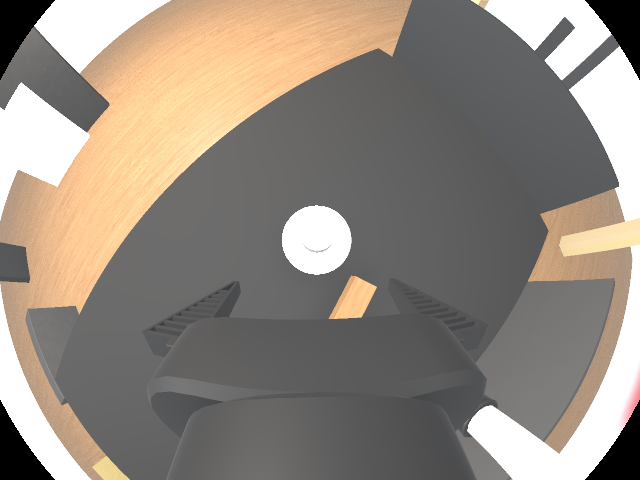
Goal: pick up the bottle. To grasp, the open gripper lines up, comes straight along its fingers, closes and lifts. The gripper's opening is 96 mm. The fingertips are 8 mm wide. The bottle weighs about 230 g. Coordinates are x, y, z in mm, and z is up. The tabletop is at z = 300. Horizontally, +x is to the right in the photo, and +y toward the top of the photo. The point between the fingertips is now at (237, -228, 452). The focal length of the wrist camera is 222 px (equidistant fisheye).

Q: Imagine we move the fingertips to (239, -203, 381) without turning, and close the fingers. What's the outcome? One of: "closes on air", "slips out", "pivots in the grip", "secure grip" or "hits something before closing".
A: secure grip

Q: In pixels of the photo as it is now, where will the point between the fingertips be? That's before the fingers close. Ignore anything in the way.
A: (316, 254)
